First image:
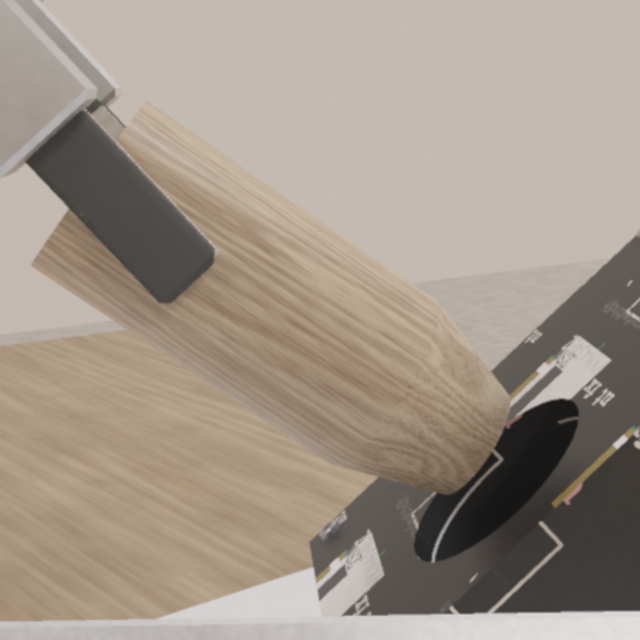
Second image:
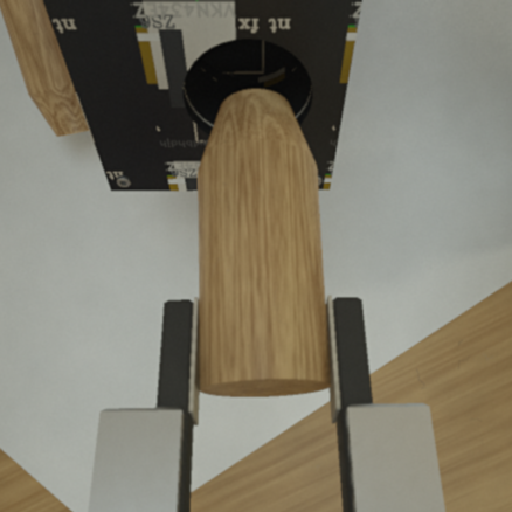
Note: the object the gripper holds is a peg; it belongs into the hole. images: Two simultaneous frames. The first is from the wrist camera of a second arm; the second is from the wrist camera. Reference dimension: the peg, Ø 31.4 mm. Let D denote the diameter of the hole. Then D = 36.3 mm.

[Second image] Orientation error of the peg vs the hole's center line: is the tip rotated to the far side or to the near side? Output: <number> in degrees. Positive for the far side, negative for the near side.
-12
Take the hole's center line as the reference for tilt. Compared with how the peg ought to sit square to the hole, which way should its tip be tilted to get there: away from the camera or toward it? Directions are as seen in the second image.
Away from the camera
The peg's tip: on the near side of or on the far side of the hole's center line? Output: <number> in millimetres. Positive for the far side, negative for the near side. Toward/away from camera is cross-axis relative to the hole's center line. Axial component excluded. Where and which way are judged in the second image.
-1.6
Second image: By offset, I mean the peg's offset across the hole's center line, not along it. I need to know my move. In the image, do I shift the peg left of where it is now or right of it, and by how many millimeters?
Left of it, 1.9 mm
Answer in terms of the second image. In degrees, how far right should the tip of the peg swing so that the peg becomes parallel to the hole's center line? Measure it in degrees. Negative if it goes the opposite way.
+1
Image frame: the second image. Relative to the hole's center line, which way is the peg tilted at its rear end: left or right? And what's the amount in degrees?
right, 1°
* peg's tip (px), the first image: (474, 442)
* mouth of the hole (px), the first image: (495, 477)
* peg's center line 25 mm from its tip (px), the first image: (350, 358)
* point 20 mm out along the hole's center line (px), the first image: (414, 391)
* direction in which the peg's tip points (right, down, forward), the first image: [0.81, 0.57, 0.12]
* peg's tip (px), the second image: (255, 112)
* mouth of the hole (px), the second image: (248, 98)
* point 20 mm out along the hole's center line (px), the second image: (248, 152)
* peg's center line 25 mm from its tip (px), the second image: (258, 196)
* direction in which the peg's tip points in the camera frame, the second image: [-0.04, -0.97, 0.23]
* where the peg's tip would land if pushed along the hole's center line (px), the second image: (254, 93)
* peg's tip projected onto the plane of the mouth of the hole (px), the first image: (504, 474)
